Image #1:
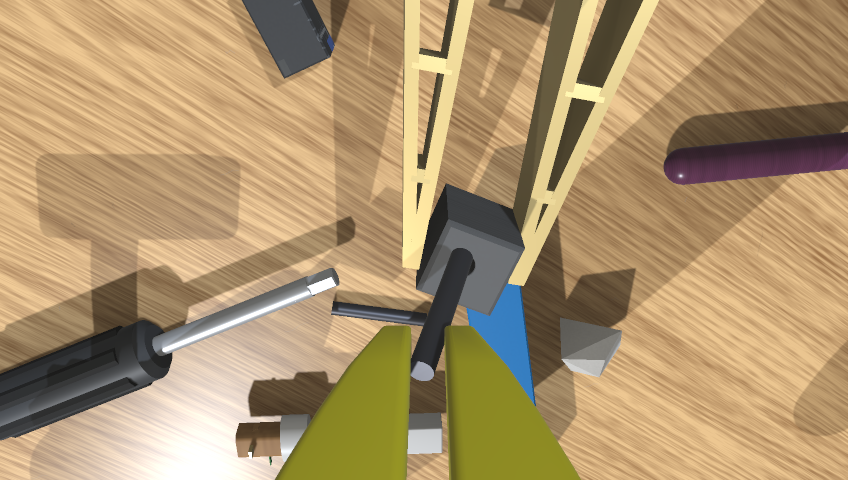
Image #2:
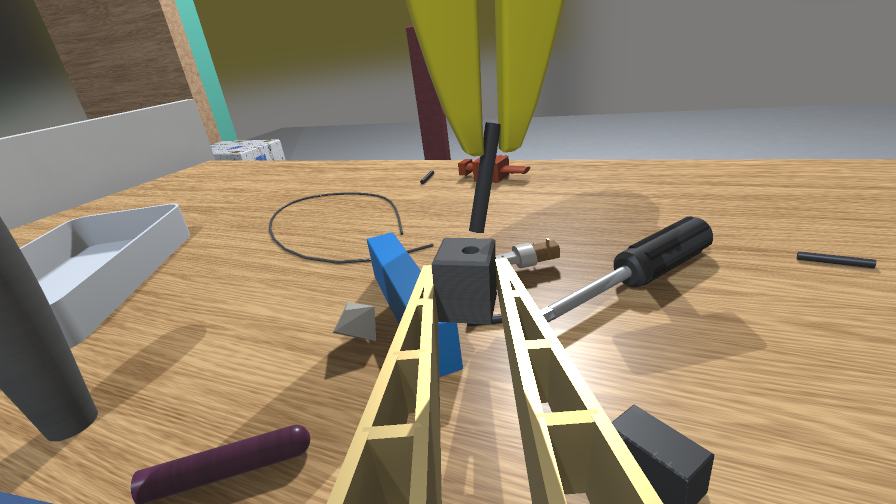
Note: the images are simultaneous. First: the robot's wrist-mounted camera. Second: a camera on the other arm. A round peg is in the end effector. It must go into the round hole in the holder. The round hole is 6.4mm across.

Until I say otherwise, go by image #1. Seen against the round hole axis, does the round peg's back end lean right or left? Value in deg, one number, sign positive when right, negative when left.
-16

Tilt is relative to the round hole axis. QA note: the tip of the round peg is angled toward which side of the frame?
Right

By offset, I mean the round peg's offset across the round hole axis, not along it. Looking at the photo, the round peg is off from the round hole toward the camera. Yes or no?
Yes

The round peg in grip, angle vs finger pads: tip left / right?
right

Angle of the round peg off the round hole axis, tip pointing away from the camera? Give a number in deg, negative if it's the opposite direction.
-10
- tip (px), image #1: (461, 256)
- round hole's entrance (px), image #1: (462, 265)
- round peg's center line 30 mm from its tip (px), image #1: (428, 348)
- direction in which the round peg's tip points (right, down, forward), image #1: [0.25, -0.57, 0.78]
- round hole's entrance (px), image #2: (470, 250)
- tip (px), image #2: (476, 231)
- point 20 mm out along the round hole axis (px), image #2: (467, 198)
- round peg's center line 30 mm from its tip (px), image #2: (490, 142)
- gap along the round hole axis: 11 mm
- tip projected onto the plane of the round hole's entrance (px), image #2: (477, 258)
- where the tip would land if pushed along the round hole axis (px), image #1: (459, 237)
